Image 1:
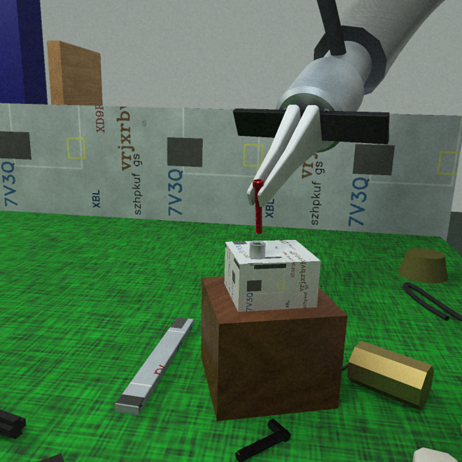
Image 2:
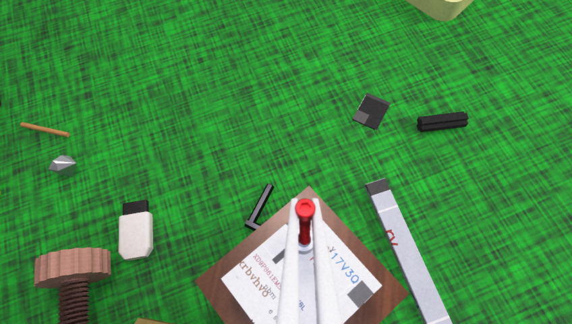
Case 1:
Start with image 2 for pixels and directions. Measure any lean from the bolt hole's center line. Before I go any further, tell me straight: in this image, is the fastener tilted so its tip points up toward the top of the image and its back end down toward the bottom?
No

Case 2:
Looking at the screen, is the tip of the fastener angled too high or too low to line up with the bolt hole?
Too low

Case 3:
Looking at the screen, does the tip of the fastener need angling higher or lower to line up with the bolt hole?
Higher

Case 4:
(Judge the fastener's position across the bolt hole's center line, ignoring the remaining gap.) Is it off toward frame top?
No
